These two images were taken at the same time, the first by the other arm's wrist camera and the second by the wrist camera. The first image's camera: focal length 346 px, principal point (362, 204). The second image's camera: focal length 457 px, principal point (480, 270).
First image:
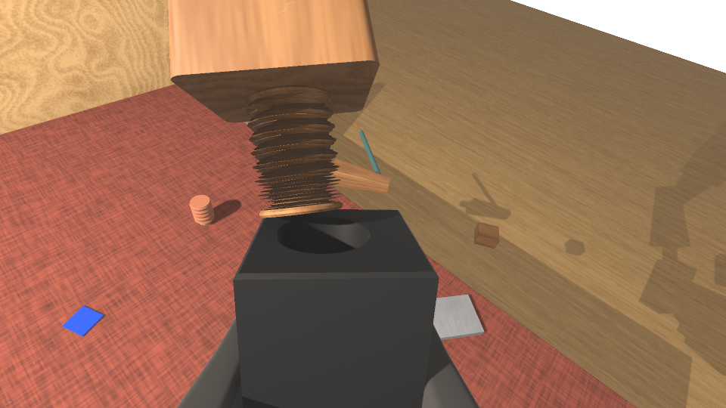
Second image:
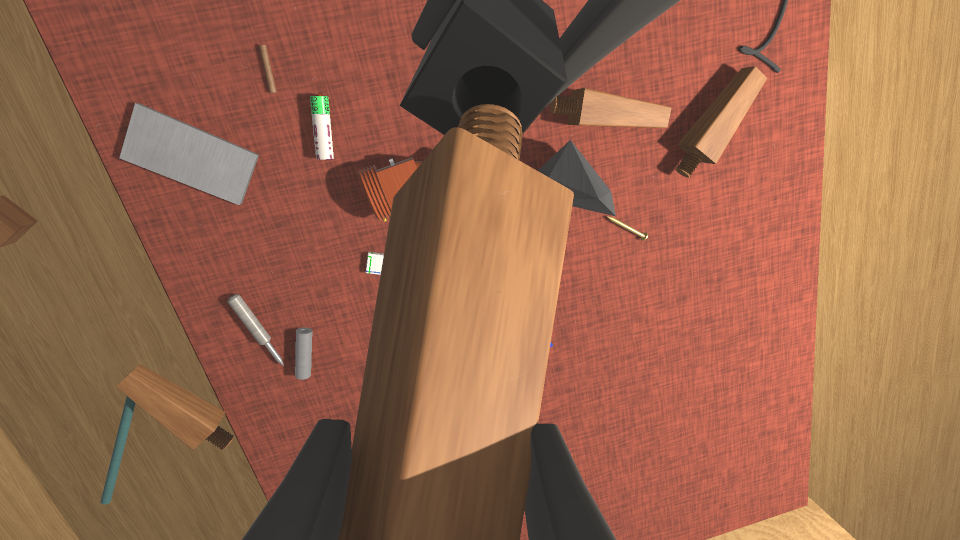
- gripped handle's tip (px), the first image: (302, 212)
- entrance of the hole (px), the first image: (323, 232)
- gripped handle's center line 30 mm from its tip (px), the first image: (283, 51)
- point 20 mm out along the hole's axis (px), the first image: (324, 118)
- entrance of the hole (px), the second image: (487, 102)
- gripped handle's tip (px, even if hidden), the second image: (490, 128)
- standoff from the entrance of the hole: 2 mm
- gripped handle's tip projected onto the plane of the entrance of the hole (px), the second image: (491, 123)
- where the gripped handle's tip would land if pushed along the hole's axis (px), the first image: (302, 224)
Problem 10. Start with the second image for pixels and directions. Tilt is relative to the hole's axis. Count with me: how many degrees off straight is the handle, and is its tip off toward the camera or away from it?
19 degrees, toward the camera.
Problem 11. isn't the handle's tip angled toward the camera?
yes
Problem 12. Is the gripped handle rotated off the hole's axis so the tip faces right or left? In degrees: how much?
right, 2°
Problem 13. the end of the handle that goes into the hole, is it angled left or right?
right
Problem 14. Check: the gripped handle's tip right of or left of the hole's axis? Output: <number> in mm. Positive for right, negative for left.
+2
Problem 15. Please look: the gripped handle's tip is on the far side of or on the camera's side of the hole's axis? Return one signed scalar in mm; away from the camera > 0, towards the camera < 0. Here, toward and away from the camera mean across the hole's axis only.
+5
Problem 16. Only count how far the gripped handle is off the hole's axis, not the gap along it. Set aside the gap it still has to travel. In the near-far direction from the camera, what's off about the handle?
It's too far from the camera.
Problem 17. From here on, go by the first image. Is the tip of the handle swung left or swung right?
It's swung right.
